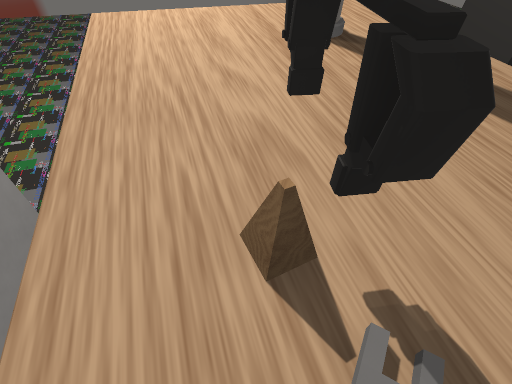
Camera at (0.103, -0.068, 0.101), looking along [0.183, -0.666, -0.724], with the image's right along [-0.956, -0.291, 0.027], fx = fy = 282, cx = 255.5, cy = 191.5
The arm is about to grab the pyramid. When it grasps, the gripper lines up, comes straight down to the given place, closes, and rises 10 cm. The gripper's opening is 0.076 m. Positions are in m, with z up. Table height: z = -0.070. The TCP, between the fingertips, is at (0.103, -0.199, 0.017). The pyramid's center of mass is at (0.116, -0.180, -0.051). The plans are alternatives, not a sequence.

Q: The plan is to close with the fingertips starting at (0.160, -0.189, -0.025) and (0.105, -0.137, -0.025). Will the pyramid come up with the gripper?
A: No.

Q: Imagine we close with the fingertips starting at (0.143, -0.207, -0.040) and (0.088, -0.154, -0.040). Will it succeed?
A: Yes.

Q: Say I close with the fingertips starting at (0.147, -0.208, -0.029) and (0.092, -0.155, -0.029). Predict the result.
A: It's held firmly, and lifts cleanly.

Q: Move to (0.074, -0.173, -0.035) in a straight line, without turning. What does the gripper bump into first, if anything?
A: Nothing

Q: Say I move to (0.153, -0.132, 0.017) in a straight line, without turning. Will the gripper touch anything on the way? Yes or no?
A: No
